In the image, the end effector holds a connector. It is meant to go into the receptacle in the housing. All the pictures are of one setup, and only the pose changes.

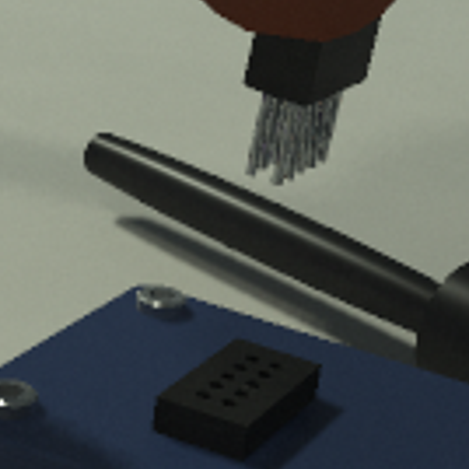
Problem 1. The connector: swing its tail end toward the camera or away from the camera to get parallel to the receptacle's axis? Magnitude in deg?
0 degrees

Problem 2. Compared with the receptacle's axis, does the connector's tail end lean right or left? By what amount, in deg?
5 degrees right

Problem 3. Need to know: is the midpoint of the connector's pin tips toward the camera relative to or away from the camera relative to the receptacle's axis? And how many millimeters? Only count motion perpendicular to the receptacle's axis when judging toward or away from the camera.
2.4 mm away

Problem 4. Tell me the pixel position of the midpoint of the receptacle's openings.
(241, 379)

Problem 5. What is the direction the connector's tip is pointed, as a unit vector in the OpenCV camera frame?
[-0.23, 0.86, 0.45]

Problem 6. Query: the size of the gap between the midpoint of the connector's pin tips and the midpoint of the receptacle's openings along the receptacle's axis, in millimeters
20.3

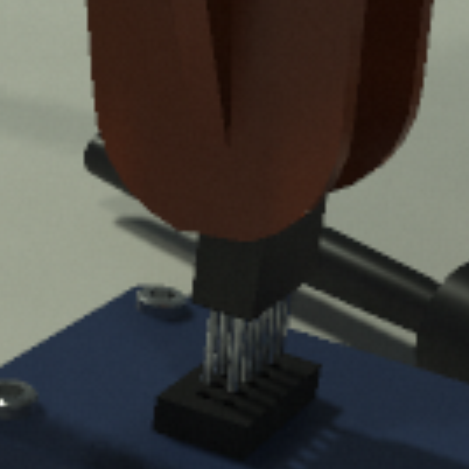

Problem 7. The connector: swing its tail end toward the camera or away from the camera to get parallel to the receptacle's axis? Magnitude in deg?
0 degrees

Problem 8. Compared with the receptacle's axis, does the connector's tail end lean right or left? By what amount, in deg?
0 degrees

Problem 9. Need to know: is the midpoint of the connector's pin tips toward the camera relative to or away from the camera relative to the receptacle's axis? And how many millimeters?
0.0 mm

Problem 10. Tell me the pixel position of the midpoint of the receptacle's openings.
(241, 379)

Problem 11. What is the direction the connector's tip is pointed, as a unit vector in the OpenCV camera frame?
[-0.14, 0.88, 0.46]

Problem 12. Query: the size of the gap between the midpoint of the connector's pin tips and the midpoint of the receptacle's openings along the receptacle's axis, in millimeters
1.3

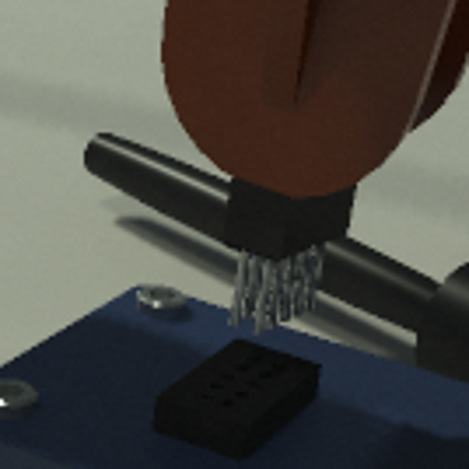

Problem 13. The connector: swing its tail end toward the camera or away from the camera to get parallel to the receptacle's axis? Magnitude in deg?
3 degrees toward

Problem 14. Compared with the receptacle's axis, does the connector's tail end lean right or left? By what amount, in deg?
2 degrees right

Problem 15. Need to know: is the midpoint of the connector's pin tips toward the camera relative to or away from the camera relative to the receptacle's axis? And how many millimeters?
4.5 mm away

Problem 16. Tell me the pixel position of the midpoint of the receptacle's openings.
(241, 379)

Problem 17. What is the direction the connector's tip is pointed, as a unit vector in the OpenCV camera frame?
[-0.17, 0.90, 0.40]

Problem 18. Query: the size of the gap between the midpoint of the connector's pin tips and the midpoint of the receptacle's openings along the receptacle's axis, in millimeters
4.9
